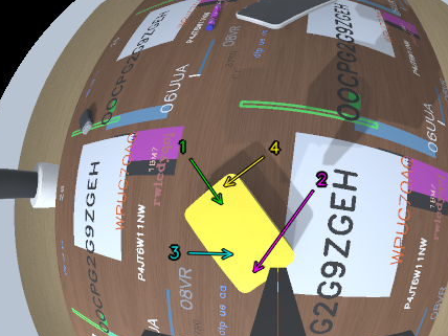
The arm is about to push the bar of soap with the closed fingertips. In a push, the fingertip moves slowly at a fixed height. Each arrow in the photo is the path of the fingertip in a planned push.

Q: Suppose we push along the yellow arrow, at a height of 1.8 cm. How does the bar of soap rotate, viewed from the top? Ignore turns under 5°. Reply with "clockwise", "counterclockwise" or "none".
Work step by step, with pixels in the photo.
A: The push goes from (263, 157) to (225, 185).
In the photo, it goes mostly left.
The center of mass is at (240, 233).
The push's line passes above the center of mass.
Pushing left, above the center of mass, turns it counterclockwise.
Answer: counterclockwise
